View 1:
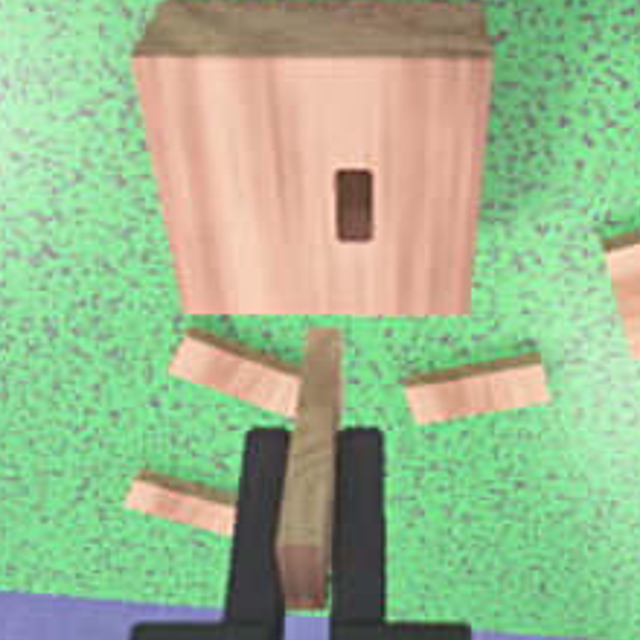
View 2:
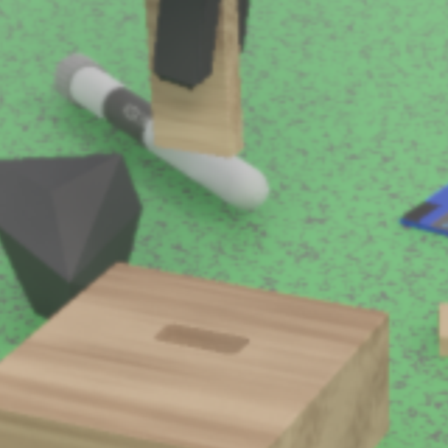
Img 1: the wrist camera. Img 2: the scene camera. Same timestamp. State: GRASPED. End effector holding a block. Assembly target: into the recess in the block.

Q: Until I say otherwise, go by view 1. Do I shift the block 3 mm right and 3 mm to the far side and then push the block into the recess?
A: No. That move goes the wrong way. Shift the block 3 mm right and 3 mm to the near side. Then slide it straight in.

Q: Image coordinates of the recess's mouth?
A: [354, 207]

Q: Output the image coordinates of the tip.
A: [326, 362]

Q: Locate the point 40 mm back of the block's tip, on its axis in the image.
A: [304, 564]

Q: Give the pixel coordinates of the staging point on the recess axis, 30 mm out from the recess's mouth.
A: [348, 296]

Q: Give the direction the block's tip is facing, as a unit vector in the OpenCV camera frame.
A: [0.03, -0.64, 0.77]

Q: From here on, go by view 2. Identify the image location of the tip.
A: [198, 146]

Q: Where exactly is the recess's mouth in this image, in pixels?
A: [201, 339]

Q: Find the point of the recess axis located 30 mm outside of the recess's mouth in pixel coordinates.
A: [195, 206]

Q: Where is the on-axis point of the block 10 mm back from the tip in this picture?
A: [195, 98]

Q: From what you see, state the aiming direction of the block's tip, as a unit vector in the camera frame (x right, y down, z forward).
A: [-0.01, 0.82, 0.58]

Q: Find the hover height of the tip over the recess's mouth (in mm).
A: 45 mm

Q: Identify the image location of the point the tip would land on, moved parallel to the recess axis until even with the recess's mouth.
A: [208, 348]

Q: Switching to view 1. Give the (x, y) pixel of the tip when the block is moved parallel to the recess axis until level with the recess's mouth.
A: [338, 218]
